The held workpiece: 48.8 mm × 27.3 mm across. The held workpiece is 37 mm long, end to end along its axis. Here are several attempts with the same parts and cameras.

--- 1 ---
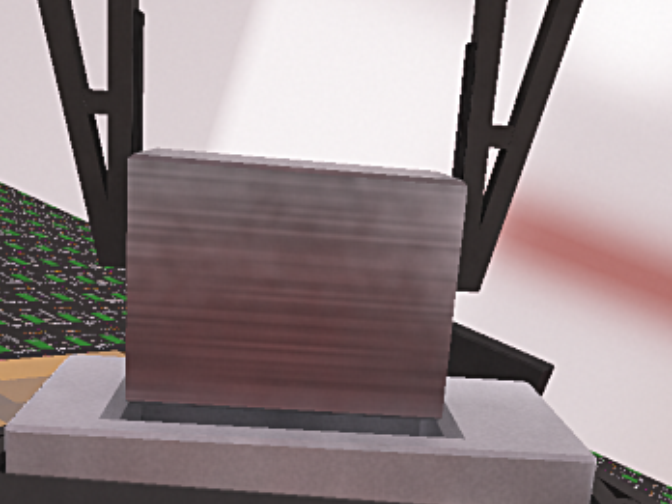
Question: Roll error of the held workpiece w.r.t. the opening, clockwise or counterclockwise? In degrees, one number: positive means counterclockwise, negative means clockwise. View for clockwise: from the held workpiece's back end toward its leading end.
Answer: 0.0

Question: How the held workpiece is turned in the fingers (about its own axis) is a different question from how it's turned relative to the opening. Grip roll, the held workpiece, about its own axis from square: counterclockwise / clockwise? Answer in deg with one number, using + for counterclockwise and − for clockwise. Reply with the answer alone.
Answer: 0.0

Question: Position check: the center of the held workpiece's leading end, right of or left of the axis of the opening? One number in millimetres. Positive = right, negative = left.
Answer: 0

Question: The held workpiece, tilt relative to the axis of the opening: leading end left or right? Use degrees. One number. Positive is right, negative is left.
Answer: 0.0

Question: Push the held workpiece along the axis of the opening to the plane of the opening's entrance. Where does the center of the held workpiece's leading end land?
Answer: [285, 398]

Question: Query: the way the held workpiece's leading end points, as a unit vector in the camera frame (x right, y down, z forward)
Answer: [-0.08, 0.95, 0.30]

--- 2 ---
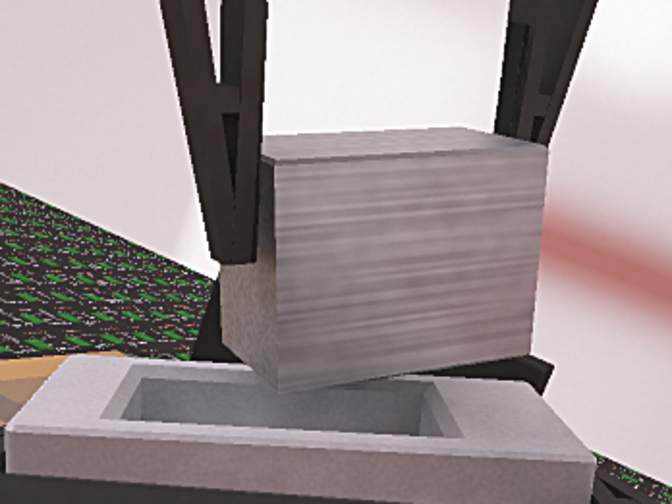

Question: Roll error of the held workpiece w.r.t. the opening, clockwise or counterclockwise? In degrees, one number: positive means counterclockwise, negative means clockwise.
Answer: +22.4

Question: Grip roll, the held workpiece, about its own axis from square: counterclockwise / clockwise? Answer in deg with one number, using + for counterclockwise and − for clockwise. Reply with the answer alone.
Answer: -9.2

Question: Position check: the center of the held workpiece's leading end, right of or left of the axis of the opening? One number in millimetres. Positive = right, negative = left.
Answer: +15

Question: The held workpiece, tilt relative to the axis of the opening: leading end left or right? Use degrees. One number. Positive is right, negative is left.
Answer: +3.7

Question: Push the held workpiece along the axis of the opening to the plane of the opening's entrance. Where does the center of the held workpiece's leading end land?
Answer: [372, 382]

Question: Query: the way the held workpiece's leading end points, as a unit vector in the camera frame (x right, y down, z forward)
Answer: [-0.02, 0.91, 0.40]

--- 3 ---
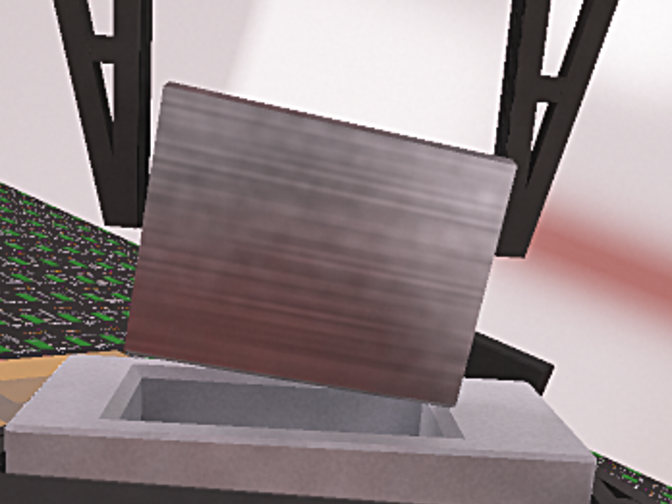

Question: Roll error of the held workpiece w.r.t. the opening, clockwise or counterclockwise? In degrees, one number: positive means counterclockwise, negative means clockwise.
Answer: +4.6

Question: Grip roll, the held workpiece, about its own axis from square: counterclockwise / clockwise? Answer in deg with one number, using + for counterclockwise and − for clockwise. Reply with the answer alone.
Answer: +6.1

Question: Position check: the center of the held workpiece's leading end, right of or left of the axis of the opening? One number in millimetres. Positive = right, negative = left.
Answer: 0

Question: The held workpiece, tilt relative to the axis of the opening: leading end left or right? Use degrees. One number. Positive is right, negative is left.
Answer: -7.6

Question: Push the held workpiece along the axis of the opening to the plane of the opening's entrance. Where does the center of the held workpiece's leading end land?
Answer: [284, 412]

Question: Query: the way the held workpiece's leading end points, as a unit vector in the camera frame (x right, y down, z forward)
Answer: [-0.21, 0.93, 0.29]

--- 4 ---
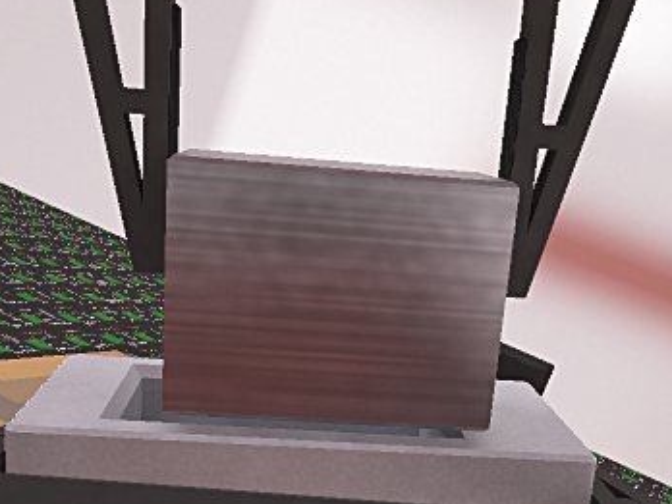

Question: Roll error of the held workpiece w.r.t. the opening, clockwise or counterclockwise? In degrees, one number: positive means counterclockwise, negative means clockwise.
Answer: +0.2

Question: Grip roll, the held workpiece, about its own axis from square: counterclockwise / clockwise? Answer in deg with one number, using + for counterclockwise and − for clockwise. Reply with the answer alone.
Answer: 0.0

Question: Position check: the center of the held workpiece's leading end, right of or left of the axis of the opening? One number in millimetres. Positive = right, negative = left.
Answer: +6

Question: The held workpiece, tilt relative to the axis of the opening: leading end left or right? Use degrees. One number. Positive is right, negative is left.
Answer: 0.0

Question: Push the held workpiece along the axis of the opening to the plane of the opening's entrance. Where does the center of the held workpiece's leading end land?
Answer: [323, 411]

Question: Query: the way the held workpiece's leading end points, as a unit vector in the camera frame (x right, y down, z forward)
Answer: [-0.08, 0.95, 0.30]

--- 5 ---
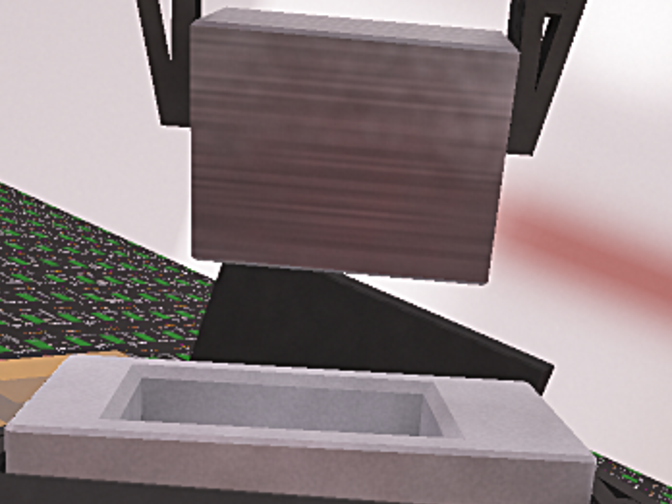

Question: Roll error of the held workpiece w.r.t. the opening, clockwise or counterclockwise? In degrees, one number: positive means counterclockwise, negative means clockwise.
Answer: -6.2

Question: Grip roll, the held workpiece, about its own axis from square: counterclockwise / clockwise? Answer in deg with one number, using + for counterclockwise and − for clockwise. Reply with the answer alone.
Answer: -12.1

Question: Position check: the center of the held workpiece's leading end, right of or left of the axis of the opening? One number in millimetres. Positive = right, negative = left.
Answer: +8

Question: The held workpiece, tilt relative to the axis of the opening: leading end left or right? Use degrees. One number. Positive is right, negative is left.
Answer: +0.6

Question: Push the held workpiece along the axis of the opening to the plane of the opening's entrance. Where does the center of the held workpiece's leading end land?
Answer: [334, 378]

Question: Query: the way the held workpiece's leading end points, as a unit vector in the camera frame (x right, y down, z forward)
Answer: [-0.08, 0.89, 0.46]

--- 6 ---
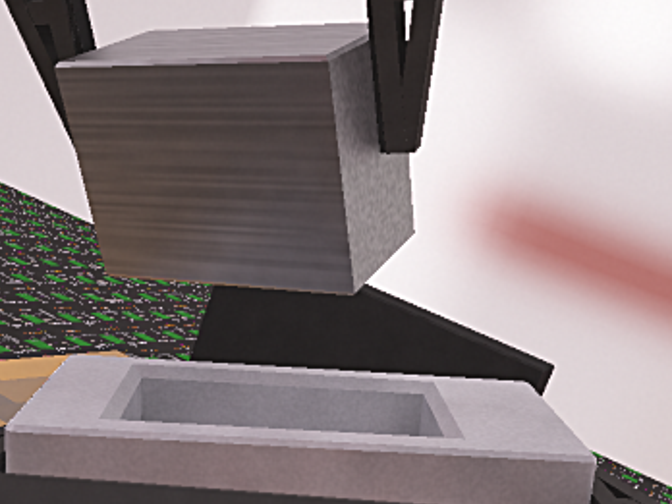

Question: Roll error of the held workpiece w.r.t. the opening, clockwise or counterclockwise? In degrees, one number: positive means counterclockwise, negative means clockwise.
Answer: -27.7

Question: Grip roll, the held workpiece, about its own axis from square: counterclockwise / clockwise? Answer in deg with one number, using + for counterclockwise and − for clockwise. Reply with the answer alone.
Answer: -6.8

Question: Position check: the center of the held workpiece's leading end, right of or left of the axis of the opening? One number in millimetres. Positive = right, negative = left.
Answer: -5

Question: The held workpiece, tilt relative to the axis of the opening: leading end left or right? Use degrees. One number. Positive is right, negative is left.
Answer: +11.3

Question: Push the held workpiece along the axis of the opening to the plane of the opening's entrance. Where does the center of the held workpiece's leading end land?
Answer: [256, 367]

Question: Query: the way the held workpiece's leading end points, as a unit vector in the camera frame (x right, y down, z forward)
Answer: [0.10, 0.85, 0.51]

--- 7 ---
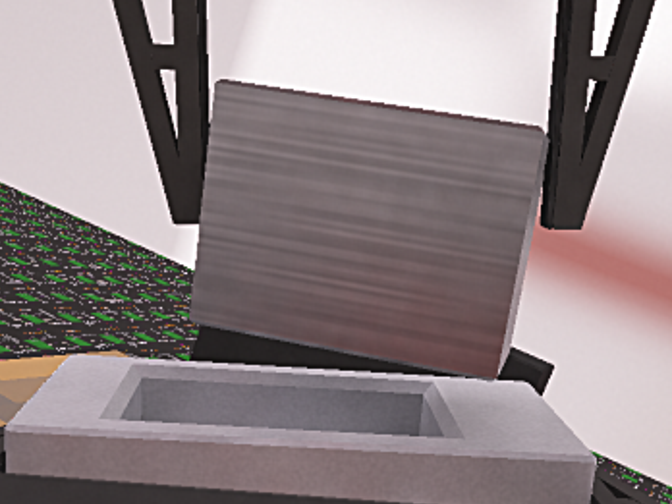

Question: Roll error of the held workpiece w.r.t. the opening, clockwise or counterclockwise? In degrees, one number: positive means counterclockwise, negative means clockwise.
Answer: -17.2

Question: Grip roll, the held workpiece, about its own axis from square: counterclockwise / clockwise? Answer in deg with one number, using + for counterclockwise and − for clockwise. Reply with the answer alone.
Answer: -16.9

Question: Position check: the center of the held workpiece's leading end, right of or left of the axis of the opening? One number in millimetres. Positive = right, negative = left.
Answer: +11

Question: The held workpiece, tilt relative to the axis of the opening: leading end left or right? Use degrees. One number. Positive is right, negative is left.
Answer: -4.2

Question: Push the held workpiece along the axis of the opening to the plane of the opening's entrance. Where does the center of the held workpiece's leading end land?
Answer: [352, 402]

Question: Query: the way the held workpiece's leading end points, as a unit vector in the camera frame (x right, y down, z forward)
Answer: [-0.15, 0.95, 0.26]

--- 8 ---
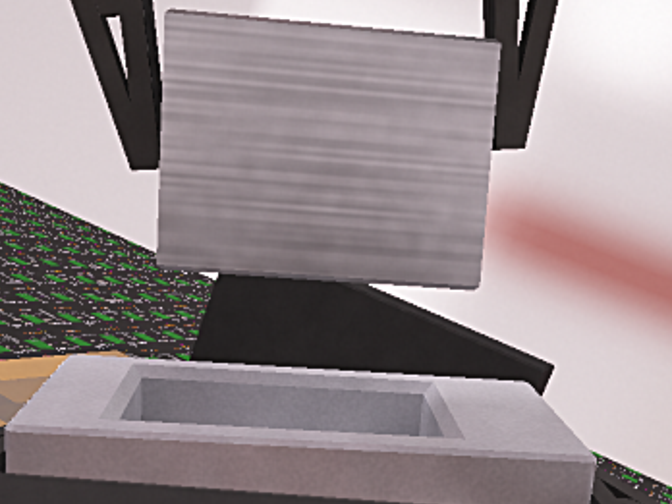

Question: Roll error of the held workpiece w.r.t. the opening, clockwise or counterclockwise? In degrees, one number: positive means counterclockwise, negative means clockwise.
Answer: 0.0

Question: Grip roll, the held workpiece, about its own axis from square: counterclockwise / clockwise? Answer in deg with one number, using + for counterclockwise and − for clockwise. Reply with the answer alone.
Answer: +1.1

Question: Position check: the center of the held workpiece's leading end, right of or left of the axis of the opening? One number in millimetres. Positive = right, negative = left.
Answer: +4

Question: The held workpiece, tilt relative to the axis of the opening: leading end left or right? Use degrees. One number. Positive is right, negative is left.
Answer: +0.4

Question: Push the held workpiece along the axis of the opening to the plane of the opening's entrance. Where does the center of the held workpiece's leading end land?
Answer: [308, 396]

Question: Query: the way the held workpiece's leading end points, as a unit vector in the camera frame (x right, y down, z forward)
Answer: [-0.07, 0.98, 0.16]
